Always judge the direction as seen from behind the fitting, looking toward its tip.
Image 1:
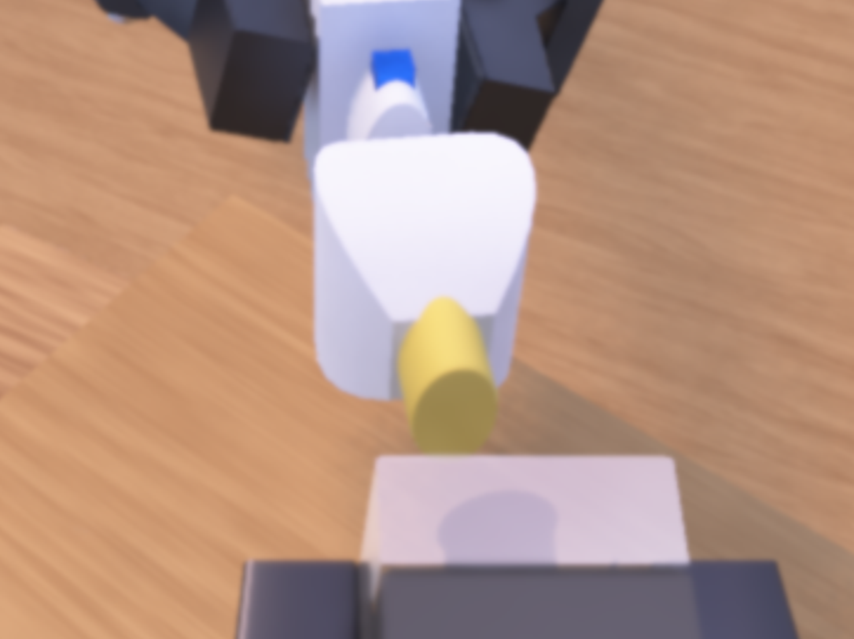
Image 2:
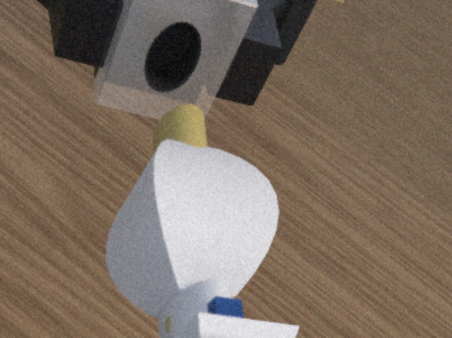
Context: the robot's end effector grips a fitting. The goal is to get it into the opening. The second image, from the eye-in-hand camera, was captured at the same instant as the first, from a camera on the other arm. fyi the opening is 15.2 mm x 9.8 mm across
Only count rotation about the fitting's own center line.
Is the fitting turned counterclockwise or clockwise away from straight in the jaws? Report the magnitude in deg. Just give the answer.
16.5° clockwise
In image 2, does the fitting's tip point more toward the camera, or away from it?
Away
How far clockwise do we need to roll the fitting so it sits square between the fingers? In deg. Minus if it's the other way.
-16.5
